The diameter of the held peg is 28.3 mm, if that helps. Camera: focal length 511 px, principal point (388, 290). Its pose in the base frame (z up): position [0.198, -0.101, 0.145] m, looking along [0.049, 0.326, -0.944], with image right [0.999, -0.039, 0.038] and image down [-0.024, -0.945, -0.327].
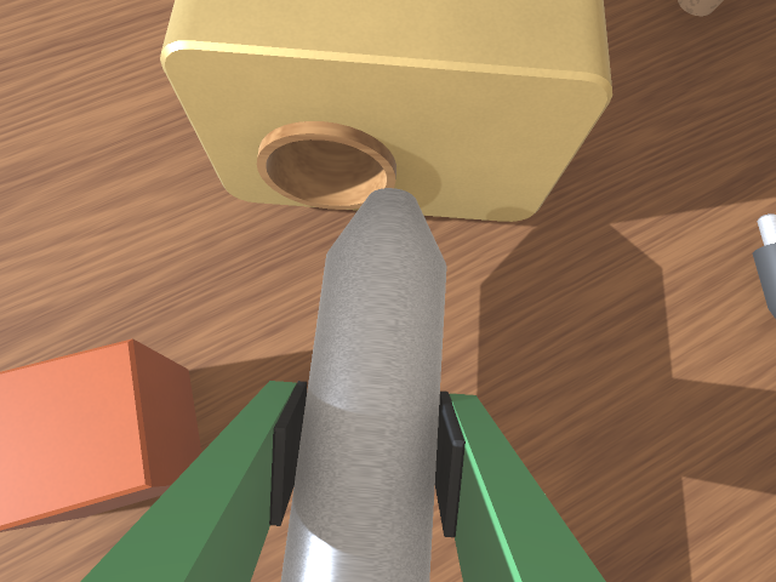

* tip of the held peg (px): (392, 200)
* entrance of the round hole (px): (327, 176)
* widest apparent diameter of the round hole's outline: 121 px
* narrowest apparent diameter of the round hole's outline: 64 px
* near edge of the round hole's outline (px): (326, 140)
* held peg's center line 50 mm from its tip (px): (372, 407)
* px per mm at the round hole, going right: 4.0
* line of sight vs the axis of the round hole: 58.9 degrees
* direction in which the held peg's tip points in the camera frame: [0.09, -0.94, 0.33]
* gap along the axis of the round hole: 0.57 cm
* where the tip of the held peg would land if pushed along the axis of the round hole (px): (393, 180)
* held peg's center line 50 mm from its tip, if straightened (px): (378, 408)
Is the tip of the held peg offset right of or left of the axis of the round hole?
right
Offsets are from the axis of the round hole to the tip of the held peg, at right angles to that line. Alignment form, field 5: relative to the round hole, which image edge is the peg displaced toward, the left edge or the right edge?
Right edge
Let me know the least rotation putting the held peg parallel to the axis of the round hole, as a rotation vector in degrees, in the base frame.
[0, 0, 1]
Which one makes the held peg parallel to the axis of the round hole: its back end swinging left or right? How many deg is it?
right, 1.4 degrees
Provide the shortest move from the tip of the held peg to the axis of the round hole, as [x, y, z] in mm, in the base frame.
[-16.6, 1.7, -0.3]
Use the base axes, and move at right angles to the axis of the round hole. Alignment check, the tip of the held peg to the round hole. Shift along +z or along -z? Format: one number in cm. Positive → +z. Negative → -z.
-0.03
